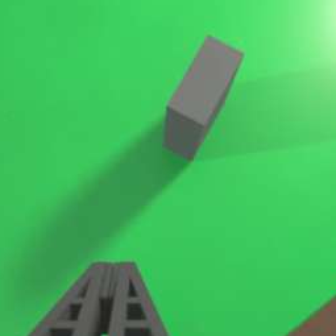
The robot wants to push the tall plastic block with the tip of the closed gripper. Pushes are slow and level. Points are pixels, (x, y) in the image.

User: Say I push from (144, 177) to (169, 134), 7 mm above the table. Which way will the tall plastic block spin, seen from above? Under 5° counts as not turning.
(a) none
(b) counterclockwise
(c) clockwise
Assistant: c
